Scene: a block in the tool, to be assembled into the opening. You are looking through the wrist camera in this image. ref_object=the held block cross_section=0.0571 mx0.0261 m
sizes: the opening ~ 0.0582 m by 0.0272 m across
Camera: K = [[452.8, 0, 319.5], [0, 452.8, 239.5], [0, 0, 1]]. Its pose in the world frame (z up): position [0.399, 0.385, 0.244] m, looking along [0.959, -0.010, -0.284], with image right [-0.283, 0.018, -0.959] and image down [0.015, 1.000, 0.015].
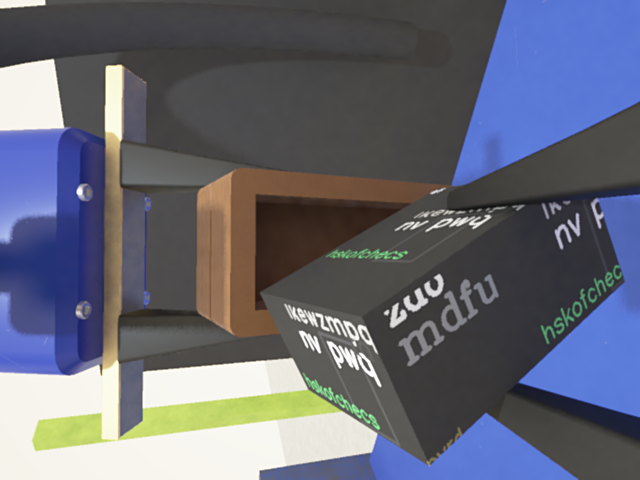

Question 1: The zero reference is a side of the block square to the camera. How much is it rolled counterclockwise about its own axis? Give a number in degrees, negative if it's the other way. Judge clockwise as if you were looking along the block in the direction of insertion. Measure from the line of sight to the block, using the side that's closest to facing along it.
+34
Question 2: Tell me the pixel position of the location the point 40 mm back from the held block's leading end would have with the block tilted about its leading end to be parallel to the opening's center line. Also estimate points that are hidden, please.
(503, 296)
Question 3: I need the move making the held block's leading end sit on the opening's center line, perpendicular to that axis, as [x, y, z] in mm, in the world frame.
[-0.3, -7.6, 1.7]
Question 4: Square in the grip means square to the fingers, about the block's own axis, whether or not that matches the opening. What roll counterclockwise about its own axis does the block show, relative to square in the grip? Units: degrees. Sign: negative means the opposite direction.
+27
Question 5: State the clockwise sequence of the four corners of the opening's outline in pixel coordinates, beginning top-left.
(255, 193), (446, 205), (446, 298), (254, 310)
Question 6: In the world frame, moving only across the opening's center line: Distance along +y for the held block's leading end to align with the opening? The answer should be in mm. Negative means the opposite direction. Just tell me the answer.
-7.6
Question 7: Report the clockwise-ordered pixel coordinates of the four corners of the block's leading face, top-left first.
(259, 292), (434, 189), (467, 273), (307, 389)
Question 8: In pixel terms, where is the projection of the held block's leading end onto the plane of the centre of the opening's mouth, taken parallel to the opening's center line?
(367, 280)
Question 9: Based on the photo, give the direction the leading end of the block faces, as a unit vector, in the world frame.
[0.98, 0.01, 0.18]
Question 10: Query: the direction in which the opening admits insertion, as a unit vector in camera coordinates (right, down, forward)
[-0.45, 0.02, 0.89]
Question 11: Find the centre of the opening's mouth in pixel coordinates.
(361, 252)
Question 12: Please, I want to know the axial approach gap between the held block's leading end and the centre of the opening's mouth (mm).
4.2 mm
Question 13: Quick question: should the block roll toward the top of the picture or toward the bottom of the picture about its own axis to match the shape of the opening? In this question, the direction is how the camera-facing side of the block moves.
Up
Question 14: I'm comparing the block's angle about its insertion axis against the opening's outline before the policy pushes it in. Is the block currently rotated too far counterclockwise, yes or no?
Yes.
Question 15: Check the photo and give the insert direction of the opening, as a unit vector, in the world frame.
[0.98, 0.00, 0.18]
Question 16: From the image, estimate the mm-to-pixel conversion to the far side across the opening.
3.2
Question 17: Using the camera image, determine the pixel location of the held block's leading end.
(376, 281)
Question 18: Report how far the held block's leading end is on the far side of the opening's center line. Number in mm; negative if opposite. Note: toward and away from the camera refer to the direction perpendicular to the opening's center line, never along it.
+2.4
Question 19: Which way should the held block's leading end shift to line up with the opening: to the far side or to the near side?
Near side
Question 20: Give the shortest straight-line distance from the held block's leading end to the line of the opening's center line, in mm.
7.8 mm
